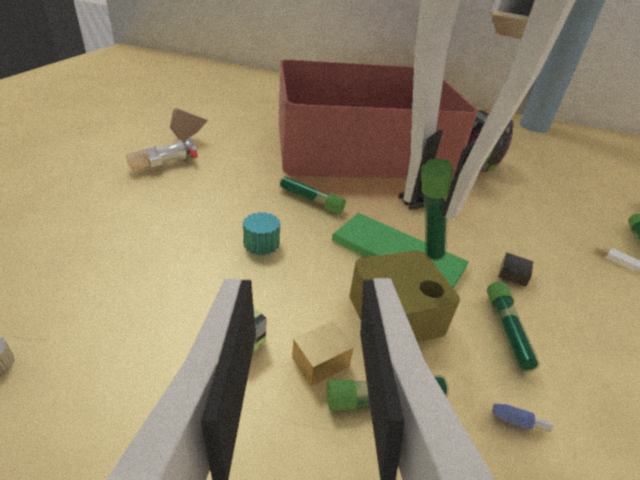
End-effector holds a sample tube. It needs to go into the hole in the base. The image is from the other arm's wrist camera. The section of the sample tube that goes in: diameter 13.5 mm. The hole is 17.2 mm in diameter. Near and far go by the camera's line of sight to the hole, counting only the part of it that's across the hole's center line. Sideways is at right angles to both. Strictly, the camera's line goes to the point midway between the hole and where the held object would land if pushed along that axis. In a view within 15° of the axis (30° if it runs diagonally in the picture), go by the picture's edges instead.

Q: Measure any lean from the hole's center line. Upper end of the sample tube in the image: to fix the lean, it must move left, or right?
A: right
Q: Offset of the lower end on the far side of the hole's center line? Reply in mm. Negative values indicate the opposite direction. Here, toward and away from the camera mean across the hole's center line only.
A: 3.8
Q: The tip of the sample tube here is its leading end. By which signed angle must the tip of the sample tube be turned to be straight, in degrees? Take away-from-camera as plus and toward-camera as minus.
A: -15°
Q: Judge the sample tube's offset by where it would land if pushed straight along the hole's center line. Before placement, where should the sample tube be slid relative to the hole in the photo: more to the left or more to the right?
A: It should be slid more to the right.
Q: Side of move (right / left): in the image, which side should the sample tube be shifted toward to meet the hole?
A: Right
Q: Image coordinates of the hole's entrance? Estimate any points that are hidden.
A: (431, 288)
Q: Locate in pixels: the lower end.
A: (435, 254)
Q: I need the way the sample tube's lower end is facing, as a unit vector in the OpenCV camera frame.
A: [0.19, 0.69, 0.70]
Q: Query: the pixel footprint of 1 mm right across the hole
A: 1.5
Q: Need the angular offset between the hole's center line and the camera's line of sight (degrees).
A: 49 deg
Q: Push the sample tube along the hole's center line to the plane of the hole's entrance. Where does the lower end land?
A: (426, 283)
